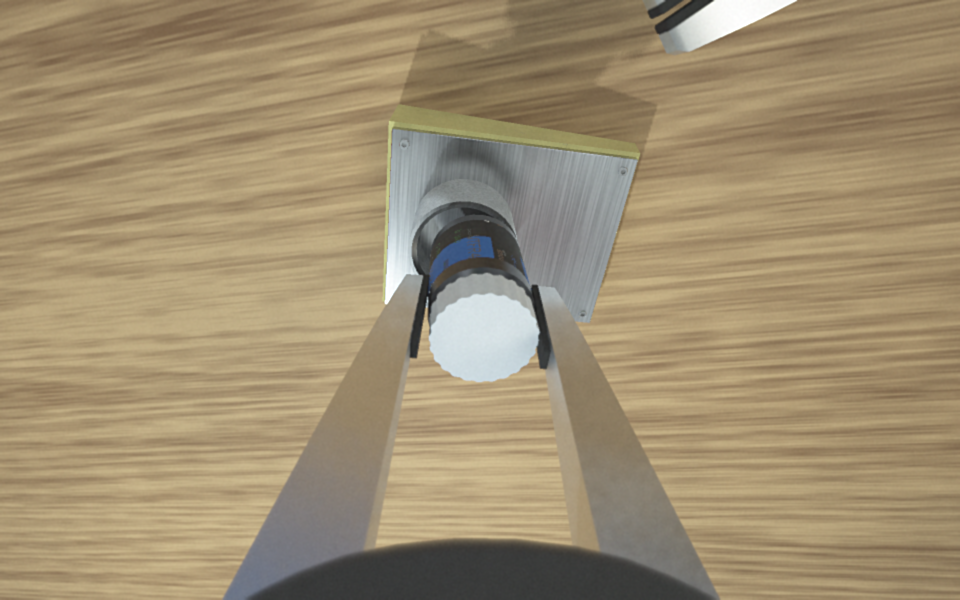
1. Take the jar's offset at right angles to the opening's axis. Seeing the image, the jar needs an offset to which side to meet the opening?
The left

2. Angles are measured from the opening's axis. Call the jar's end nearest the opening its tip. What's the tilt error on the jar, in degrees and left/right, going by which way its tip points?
1.8° left

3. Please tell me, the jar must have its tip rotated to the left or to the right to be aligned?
To the right.

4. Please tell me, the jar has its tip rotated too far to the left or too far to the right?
Too far to the left.

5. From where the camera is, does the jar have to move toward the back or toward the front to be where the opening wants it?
back

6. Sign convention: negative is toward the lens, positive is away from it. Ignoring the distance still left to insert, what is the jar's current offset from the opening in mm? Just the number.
-1.4

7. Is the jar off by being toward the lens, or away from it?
Toward the lens, 1.4 mm.
